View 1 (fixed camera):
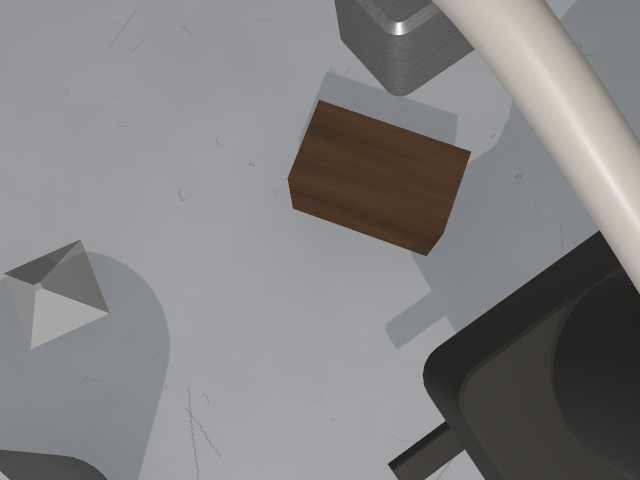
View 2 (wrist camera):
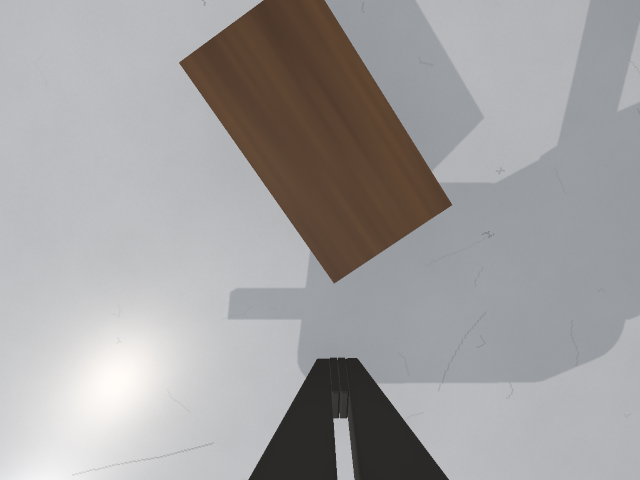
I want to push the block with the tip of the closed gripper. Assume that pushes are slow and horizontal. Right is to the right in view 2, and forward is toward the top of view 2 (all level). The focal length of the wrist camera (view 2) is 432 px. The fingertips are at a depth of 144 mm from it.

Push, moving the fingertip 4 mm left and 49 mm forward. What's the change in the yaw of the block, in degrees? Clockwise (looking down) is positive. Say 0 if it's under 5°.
0
